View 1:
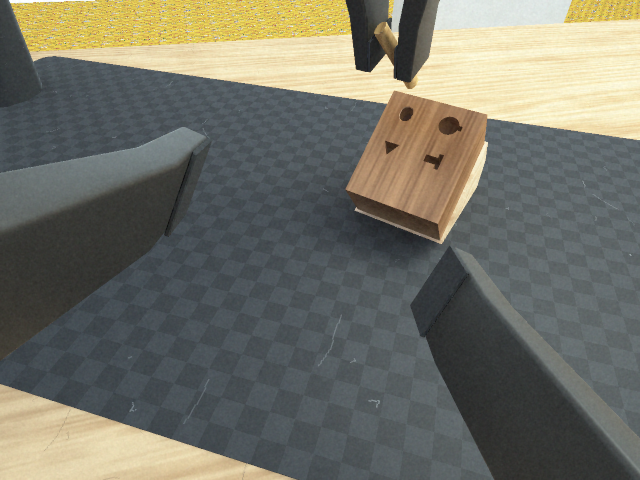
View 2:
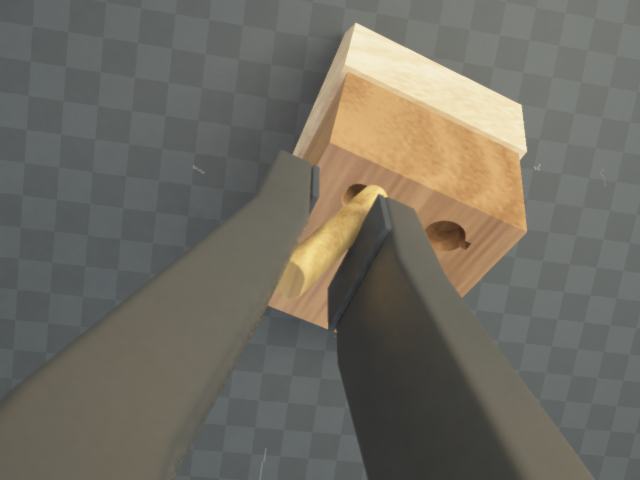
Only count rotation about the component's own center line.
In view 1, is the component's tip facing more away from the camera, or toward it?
away
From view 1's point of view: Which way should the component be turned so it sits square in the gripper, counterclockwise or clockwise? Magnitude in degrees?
clockwise, 10°
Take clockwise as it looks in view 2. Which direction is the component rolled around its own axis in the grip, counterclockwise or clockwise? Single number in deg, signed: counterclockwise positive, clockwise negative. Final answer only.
10
